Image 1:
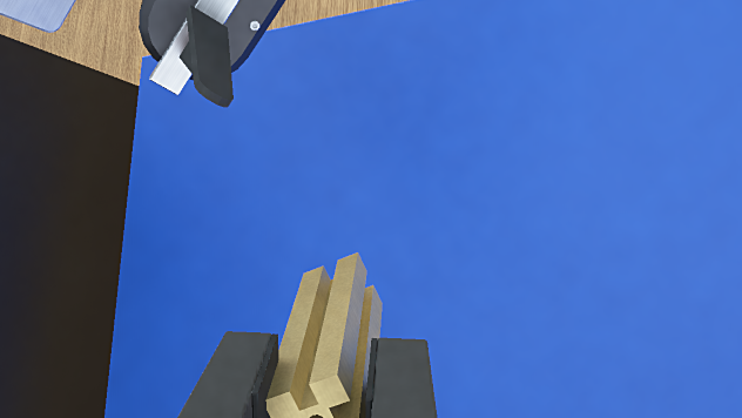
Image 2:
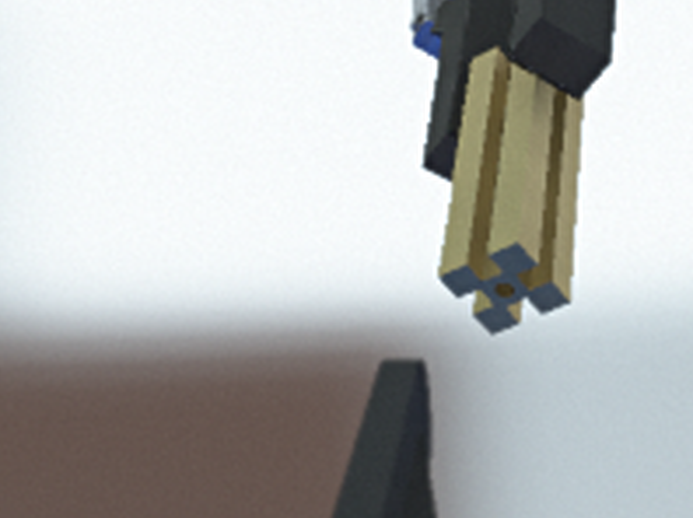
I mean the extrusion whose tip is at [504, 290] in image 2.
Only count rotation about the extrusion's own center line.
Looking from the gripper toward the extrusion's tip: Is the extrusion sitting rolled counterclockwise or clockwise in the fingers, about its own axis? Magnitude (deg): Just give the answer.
counterclockwise, 24°

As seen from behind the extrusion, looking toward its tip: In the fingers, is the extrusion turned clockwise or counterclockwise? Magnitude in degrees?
counterclockwise, 24°

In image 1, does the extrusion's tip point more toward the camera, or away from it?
away
